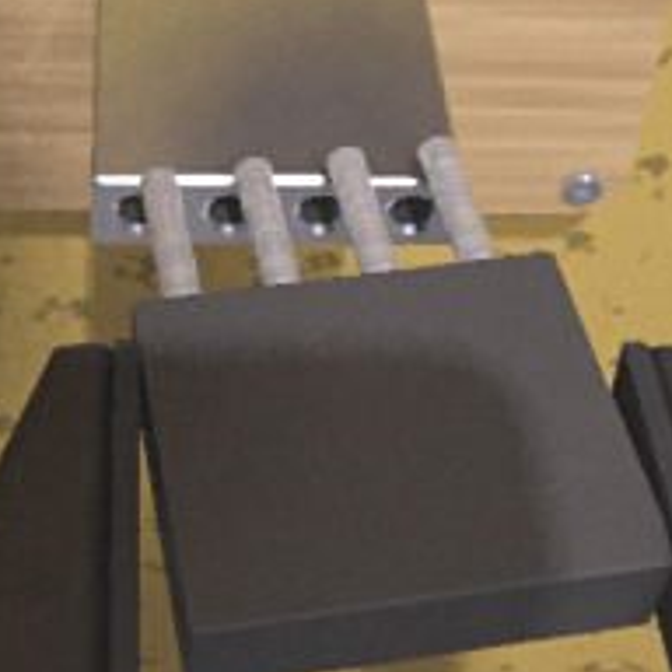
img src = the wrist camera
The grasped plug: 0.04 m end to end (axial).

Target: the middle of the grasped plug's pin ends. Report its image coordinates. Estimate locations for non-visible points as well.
(298, 164)

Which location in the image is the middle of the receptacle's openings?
(275, 214)

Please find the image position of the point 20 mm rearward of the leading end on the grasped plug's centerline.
(357, 369)

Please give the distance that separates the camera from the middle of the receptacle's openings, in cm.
15.7 cm

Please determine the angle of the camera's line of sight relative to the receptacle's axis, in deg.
49 degrees

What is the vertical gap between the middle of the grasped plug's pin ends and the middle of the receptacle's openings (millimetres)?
2.2 mm

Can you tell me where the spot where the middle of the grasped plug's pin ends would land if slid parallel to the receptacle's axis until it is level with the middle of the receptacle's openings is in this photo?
(296, 144)

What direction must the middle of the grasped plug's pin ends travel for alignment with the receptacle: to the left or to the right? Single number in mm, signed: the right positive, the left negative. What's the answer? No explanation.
-2.4

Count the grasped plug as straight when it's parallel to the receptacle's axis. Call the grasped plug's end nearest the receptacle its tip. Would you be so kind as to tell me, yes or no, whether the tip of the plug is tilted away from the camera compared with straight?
No

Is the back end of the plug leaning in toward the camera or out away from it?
away

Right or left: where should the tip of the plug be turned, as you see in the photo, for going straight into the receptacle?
right

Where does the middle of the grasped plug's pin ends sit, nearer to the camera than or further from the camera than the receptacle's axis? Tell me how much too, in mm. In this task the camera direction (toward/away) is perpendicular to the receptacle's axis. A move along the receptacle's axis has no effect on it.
Nearer, 8.6 mm

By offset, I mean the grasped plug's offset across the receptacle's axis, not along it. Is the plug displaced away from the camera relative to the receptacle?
No

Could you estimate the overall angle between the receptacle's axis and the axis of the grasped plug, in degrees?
10 degrees
